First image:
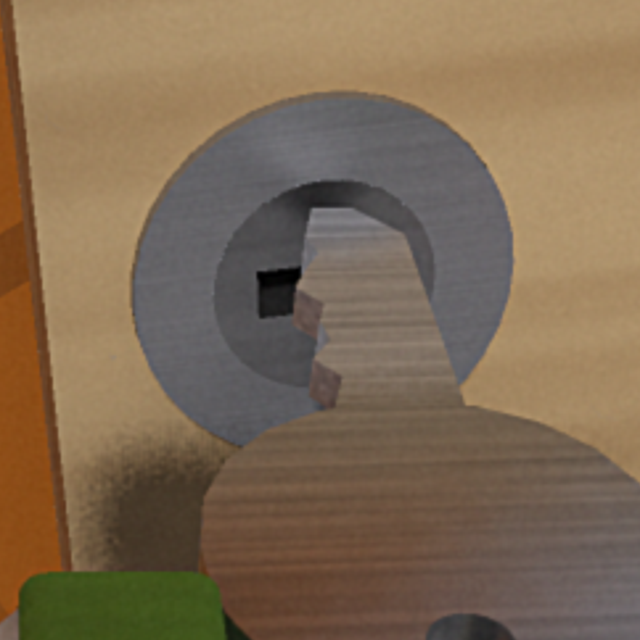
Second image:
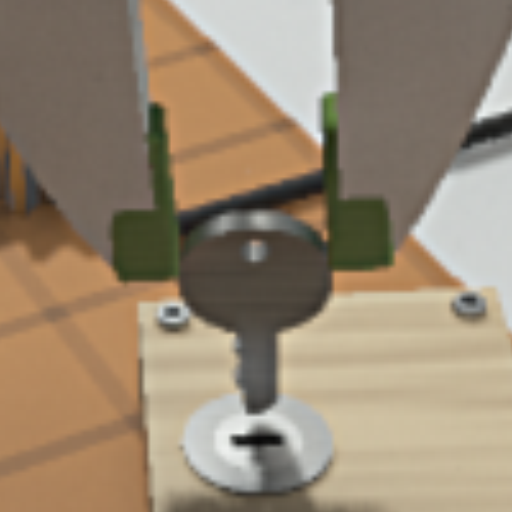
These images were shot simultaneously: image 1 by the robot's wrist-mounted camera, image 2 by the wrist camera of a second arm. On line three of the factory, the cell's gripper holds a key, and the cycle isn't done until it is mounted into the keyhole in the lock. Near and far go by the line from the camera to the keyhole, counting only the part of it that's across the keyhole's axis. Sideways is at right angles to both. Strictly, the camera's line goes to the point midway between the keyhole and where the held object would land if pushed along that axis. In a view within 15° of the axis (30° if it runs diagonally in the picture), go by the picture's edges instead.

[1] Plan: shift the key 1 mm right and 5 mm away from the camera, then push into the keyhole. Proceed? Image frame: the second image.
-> No. That move goes the wrong way. Tilt the key's rear end 9 deg away from the camera, pivoting on its leading end. Turn it 5 deg counterclockwise, as seen from its rear end. Shift the key 1 mm right and 5 mm toward the camera. Then push it straight in.
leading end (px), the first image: (328, 226)
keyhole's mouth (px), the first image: (324, 286)
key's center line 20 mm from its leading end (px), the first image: (394, 439)
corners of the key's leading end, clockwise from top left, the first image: (311, 208), (350, 207), (345, 243), (307, 244)
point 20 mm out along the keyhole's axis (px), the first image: (400, 446)
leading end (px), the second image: (254, 408)
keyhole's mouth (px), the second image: (257, 440)
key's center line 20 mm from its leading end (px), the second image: (255, 321)
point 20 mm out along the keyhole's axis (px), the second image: (261, 339)
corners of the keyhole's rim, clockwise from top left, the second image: (230, 434), (283, 432), (285, 446), (232, 448)
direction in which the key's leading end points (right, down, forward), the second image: [0.07, 0.63, 0.77]
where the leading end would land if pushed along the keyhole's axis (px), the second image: (254, 419)
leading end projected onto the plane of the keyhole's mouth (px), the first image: (320, 211)
